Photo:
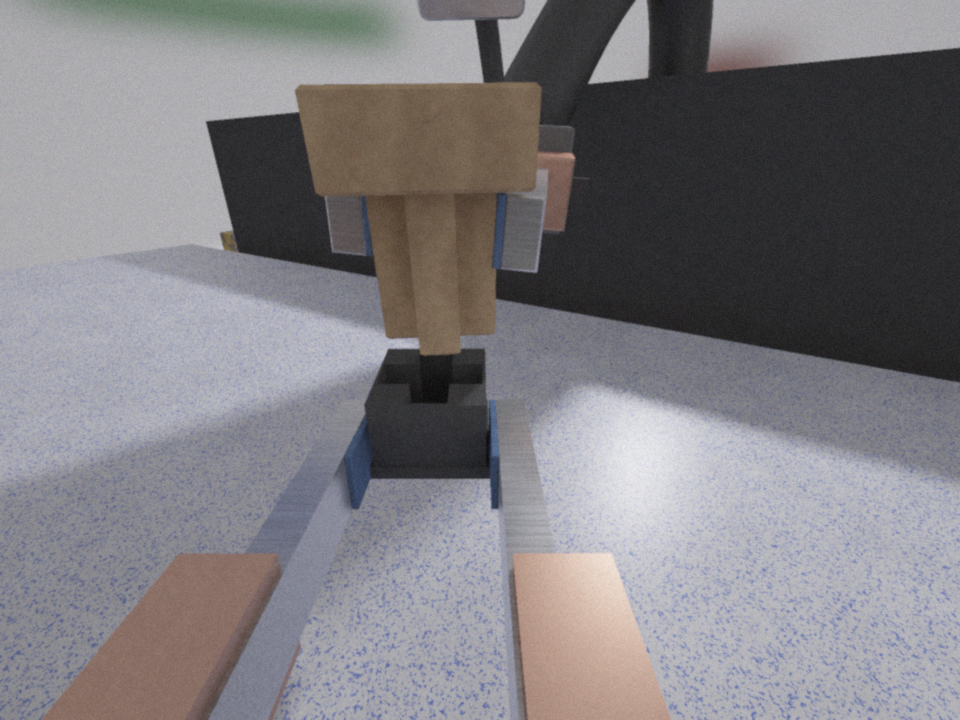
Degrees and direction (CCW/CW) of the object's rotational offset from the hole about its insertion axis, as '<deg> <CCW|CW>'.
4 CCW
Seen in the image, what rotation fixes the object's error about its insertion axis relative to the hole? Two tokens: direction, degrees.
clockwise 4
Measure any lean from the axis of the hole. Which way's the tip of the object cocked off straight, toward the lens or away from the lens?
Away
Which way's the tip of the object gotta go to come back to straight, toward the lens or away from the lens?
Toward
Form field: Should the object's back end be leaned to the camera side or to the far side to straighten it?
The back end should be leaned 2° to the far side.
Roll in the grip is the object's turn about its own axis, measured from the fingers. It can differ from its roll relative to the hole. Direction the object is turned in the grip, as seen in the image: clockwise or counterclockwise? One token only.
counterclockwise
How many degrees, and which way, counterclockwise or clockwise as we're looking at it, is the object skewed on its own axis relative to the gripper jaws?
13 degrees counterclockwise
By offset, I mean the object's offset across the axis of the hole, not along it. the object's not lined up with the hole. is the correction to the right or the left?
to the left
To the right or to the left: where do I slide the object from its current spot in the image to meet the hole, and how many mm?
To the left, 5 mm
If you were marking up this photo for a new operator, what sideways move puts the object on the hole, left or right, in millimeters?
Left, 5 mm
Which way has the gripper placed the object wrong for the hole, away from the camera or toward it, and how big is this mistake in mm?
Toward the camera, 4 mm.
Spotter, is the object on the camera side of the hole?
Yes
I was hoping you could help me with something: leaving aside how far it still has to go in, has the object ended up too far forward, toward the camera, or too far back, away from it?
forward
